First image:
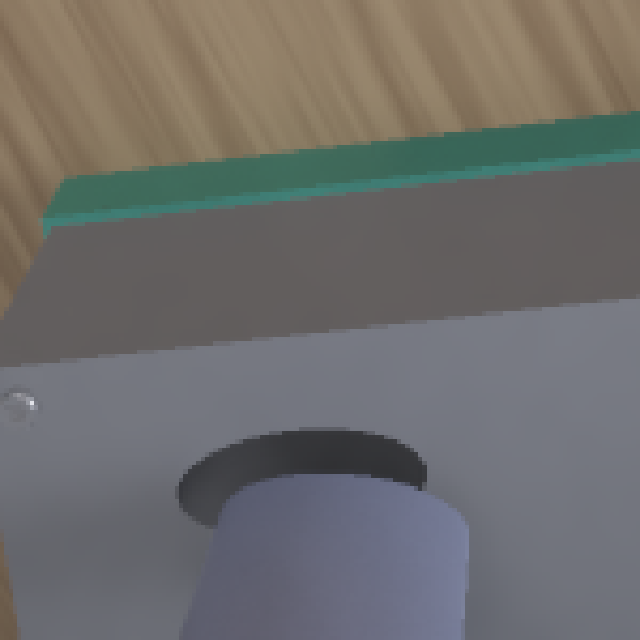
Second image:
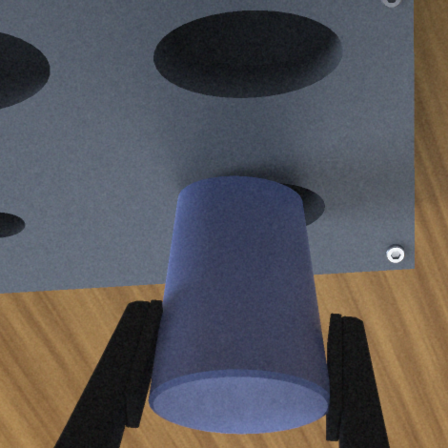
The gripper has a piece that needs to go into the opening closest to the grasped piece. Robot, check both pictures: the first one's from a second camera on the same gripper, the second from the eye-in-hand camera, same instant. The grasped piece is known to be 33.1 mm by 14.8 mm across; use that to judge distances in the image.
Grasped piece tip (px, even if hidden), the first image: (344, 522)
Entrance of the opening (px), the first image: (301, 484)
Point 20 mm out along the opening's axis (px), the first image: (282, 608)
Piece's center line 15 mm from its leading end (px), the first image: (326, 612)
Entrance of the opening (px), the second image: (263, 209)
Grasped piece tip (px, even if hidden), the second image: (240, 200)
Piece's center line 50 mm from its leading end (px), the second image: (241, 298)
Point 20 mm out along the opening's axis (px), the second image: (260, 241)
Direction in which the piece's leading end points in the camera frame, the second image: [-0.10, -0.50, 0.86]
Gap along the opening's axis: 2 mm
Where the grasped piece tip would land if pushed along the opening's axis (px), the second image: (241, 196)
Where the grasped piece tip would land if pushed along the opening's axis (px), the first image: (346, 508)
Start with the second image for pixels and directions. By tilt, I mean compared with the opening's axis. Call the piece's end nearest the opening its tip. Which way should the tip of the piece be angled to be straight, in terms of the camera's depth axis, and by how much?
Away from the camera, 2°
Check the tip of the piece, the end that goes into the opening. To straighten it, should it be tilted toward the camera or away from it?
Away from it
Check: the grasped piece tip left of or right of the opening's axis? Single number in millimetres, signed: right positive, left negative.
-6
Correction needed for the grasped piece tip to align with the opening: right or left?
Right
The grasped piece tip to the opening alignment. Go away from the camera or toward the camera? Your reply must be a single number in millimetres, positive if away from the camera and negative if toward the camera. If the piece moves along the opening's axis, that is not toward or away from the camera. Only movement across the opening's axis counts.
3
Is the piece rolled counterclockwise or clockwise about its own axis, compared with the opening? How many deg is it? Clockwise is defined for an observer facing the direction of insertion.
Clockwise, 8°
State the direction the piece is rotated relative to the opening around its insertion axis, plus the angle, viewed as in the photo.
clockwise, 8°
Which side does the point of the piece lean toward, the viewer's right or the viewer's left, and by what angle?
The viewer's left, 4°
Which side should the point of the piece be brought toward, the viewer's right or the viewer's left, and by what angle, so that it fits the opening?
The viewer's right, 4°
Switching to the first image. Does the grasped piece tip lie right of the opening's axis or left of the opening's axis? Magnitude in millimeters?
Right, 6 mm
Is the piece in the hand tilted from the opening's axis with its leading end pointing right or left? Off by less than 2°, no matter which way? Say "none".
Right
